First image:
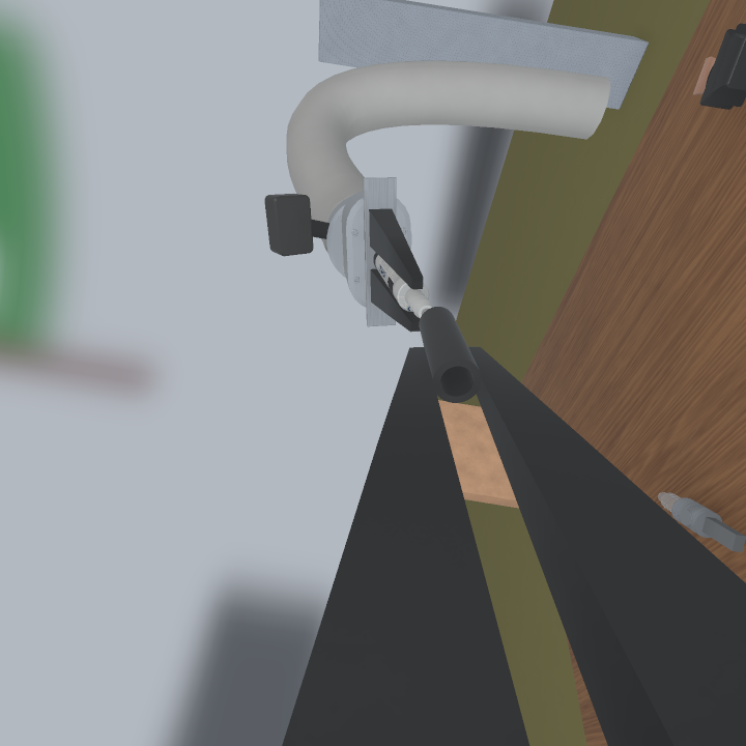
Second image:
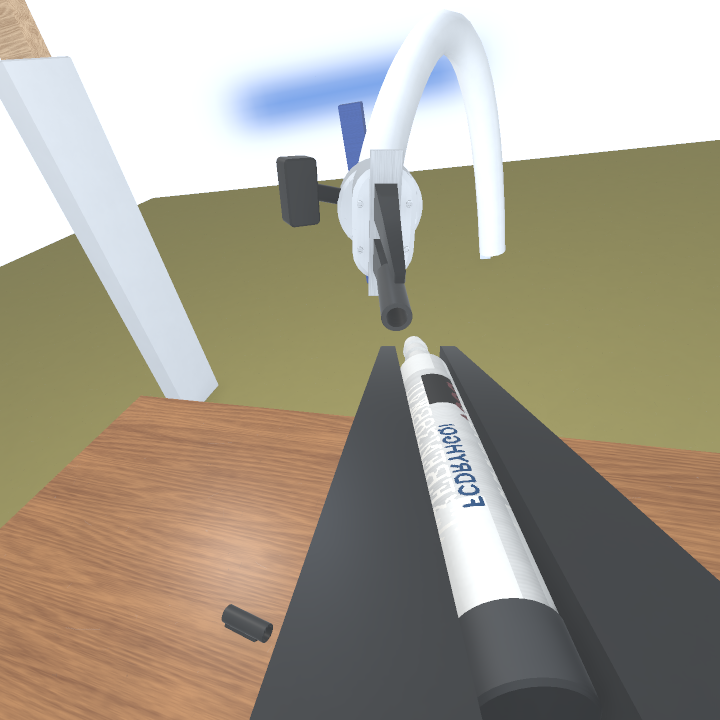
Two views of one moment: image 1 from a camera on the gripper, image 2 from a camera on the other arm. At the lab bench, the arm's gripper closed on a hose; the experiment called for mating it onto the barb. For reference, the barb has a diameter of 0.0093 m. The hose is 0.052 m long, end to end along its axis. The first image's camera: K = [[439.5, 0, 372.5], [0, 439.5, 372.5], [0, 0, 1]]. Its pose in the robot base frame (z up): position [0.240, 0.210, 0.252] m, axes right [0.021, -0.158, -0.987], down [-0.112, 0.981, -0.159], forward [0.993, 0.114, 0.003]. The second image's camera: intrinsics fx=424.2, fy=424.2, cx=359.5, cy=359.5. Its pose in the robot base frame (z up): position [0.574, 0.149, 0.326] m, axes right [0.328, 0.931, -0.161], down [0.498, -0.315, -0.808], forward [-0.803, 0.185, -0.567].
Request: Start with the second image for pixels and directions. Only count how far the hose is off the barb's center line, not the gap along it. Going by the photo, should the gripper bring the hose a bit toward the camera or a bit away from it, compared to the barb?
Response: A bit away from the camera, 4 mm.
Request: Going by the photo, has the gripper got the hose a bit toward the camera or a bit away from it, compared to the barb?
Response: A bit toward the camera, 4 mm.
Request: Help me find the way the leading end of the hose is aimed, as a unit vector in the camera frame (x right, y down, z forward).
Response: [0.01, 0.53, -0.85]
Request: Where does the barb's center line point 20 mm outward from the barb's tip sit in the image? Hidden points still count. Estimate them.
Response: [408, 327]
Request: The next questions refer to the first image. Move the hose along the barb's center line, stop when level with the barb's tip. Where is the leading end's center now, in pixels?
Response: [421, 304]
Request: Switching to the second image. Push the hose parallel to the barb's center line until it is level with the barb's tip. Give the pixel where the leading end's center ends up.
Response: [402, 339]
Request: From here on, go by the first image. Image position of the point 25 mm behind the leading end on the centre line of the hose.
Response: [444, 346]
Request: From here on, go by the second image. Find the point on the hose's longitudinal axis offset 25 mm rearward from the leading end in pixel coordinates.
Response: [392, 295]
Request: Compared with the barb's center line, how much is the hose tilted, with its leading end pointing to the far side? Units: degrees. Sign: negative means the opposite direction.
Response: 8
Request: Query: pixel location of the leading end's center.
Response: [396, 317]
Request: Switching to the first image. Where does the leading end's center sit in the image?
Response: [436, 323]
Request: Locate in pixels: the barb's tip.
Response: [426, 313]
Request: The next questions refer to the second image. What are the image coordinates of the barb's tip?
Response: [413, 344]
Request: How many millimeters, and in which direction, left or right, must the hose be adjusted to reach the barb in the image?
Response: 4 mm, right
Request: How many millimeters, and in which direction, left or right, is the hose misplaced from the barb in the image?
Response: 4 mm, left
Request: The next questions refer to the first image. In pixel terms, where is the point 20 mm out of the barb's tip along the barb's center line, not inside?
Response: [437, 327]
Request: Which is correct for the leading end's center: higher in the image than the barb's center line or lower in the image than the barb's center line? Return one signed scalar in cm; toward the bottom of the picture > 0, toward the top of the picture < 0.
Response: -0.4
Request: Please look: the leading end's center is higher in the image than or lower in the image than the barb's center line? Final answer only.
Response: Higher
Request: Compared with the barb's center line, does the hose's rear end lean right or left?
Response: Left
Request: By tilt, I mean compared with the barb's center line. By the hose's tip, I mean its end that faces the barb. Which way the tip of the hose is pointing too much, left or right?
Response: It points too much to the right.
